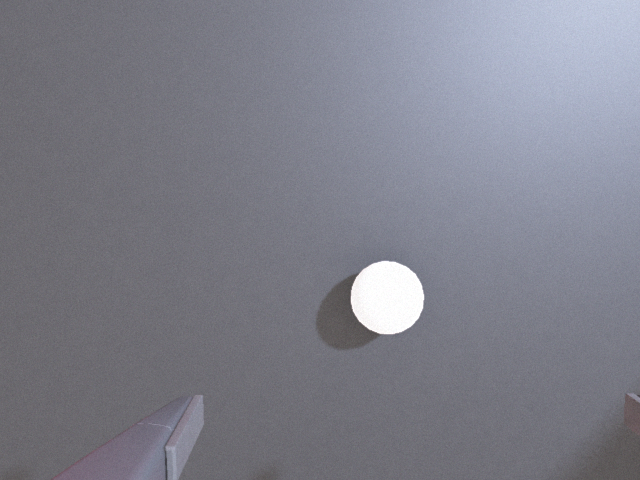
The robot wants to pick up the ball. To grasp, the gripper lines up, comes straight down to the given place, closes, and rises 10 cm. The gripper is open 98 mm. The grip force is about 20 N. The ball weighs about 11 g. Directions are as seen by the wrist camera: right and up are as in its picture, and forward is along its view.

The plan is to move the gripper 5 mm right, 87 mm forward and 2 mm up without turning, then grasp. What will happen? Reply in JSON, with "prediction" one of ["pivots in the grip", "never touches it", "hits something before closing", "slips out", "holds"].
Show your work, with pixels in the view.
Open fingertips: [266, 332] and [505, 331]
Their height above the table: 39 mm
Way in: clear.
Between the pads: nothing. They close 8 mm short of it.
Answer: {"prediction": "never touches it"}

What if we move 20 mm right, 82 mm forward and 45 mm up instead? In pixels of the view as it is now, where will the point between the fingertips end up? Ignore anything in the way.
[425, 227]

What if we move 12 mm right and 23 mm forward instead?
[440, 380]

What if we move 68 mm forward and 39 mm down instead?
[379, 450]

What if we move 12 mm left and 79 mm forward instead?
[345, 340]

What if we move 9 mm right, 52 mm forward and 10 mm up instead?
[411, 326]

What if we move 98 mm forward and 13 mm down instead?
[370, 360]
